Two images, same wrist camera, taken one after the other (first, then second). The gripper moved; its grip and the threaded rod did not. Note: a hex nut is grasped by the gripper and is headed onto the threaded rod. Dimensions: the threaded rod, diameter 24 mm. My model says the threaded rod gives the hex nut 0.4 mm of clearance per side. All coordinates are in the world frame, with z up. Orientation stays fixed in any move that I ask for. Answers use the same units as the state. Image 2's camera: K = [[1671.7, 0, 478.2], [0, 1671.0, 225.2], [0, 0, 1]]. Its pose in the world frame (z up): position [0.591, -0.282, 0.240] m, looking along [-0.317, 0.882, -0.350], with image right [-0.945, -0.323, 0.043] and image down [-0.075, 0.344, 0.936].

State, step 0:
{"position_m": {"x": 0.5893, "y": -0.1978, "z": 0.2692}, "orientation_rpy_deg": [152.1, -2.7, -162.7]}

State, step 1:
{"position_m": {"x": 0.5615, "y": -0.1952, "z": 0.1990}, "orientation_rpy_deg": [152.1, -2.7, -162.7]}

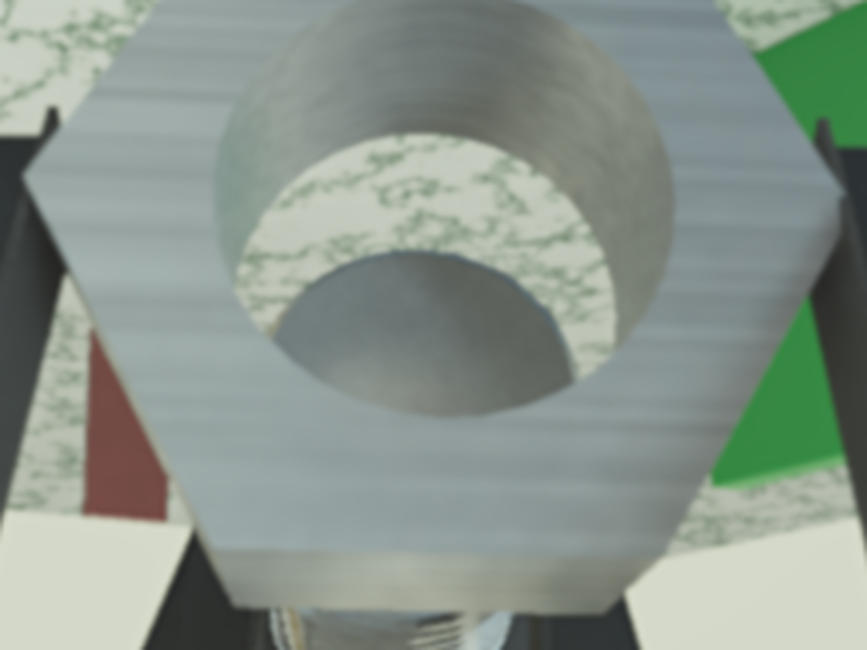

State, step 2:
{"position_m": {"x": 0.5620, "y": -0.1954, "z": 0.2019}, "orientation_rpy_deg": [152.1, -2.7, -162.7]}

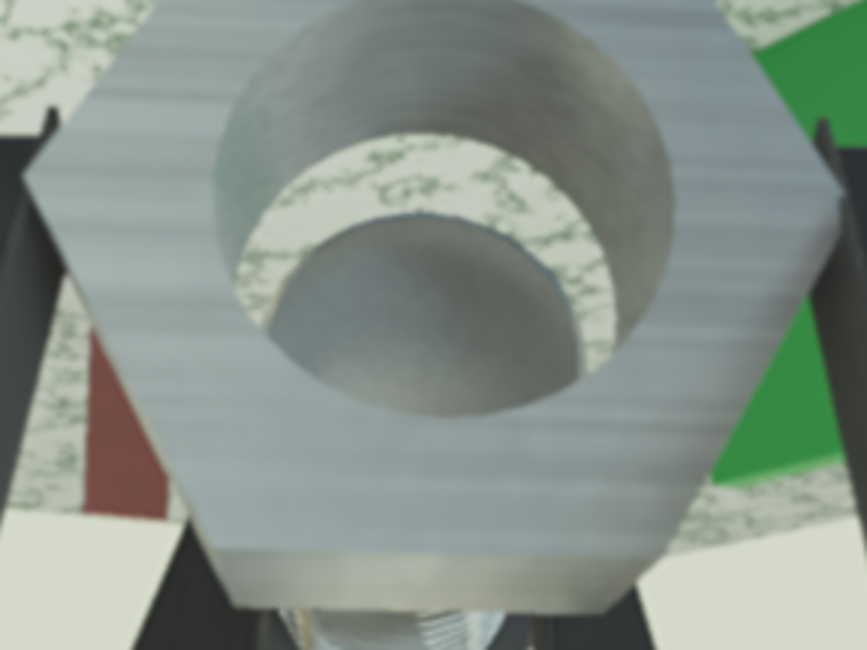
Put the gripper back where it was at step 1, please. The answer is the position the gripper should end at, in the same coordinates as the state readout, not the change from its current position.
{"x": 0.5615, "y": -0.1952, "z": 0.1990}
